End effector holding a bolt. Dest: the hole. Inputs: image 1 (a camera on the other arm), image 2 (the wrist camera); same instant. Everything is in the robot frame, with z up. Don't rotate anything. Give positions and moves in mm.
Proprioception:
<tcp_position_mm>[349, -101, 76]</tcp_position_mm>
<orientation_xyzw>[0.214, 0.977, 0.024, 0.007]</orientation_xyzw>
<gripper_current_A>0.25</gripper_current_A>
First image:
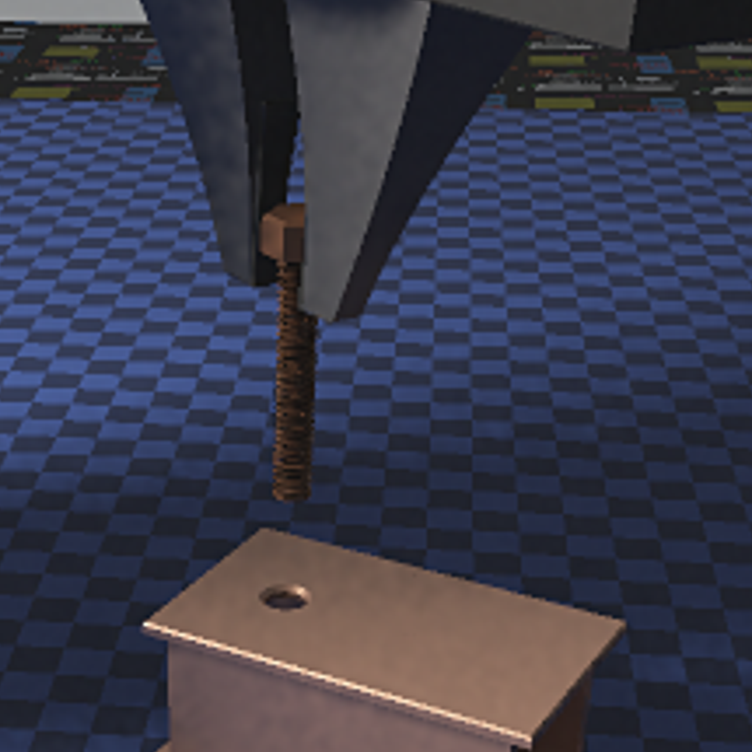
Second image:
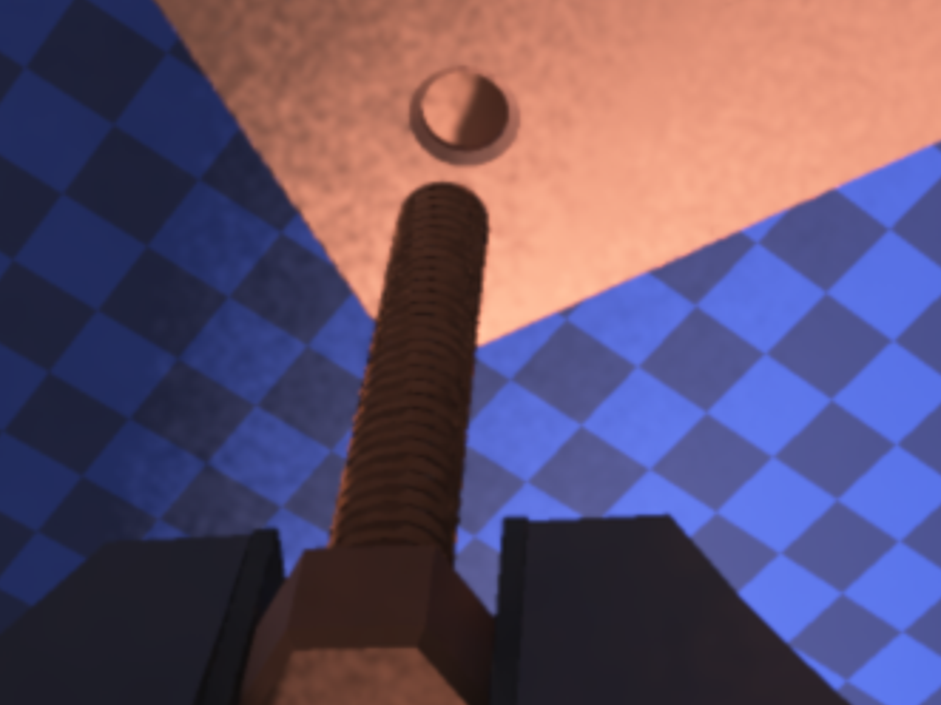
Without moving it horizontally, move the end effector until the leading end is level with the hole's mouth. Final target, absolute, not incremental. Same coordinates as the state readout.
[349, -101, 59]
